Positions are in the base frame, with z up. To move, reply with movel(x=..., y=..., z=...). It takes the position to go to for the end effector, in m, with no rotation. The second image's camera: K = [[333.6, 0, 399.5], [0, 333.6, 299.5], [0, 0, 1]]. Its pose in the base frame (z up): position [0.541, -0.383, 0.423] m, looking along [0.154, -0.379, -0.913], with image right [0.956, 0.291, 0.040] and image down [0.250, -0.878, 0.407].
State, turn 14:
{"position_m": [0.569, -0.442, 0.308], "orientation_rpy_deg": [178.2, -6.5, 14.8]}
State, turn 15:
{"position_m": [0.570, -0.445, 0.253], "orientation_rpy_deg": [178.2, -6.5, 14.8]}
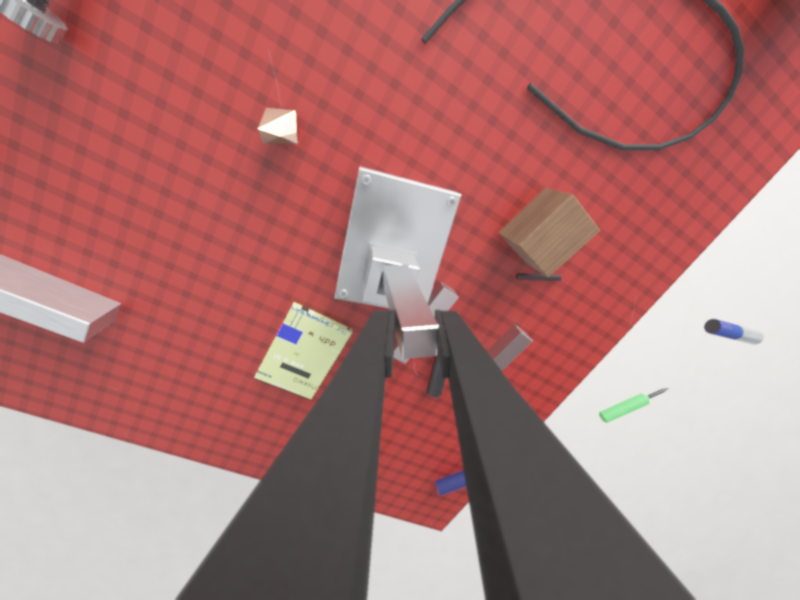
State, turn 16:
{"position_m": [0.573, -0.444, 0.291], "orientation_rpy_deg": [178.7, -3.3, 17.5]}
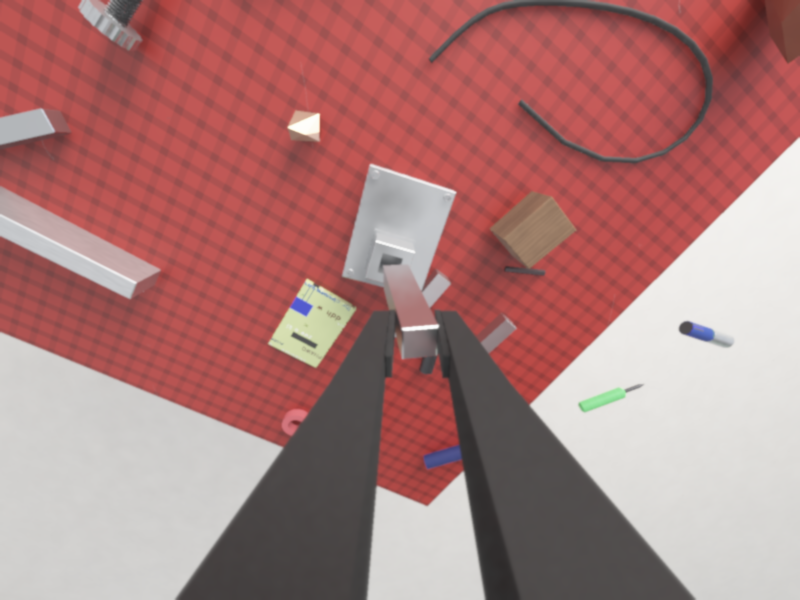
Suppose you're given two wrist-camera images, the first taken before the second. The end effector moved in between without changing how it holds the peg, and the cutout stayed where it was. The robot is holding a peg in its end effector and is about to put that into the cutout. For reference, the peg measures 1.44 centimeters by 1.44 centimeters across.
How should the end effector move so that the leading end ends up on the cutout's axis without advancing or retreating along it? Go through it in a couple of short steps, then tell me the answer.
Now at [0.573, -0.444, 0.291]
Move by [0.000, -0.009, 0.000]
x: 0.573 + 0.000 = 0.573
y: -0.444 - 0.009 = -0.453
z: 0.291 + 0.000 = 0.291
Answer: movel(x=0.573, y=-0.453, z=0.291)
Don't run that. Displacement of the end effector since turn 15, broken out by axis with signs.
[0.003, 0.001, 0.038]
